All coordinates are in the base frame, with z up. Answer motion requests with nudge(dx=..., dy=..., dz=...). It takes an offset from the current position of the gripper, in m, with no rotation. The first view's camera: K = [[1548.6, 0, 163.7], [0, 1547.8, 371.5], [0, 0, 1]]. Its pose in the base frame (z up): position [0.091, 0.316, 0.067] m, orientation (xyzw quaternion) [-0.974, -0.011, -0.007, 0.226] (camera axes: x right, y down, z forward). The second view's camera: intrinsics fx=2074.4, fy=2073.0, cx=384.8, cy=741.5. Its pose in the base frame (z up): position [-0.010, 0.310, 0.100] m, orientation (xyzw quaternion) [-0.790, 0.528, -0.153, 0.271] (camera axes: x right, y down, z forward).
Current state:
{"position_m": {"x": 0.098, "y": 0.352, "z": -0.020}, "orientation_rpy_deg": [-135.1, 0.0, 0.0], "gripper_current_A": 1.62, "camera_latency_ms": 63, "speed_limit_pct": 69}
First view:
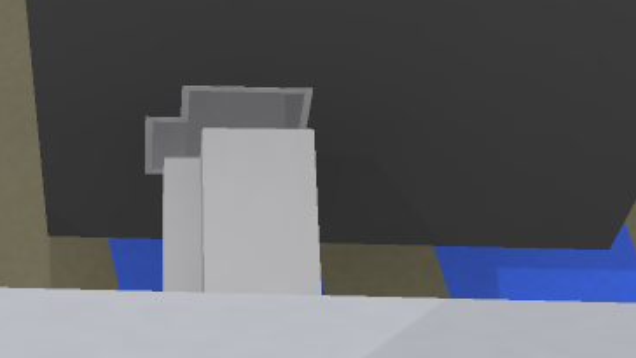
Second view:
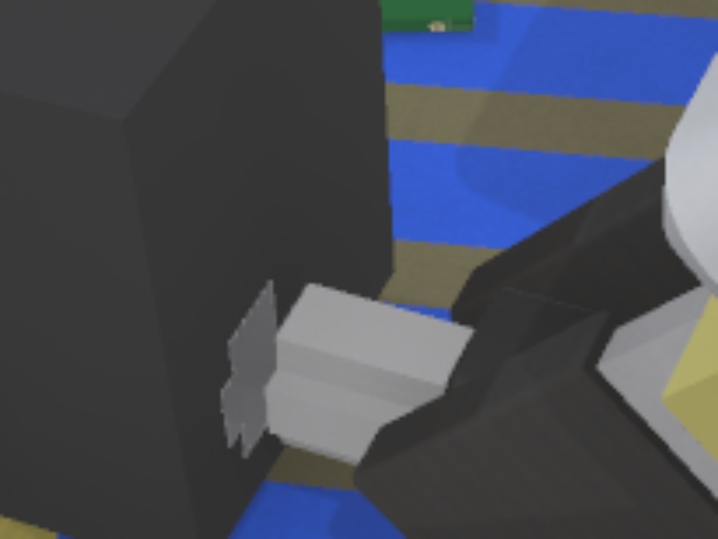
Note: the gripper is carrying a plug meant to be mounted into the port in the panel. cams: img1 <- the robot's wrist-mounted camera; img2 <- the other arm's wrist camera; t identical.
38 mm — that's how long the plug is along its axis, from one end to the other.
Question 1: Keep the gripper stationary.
nudge(dx=0.000, dy=0.000, dz=0.000)

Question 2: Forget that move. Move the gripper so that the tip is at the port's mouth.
nudge(dx=-0.001, dy=0.003, dz=-0.001)
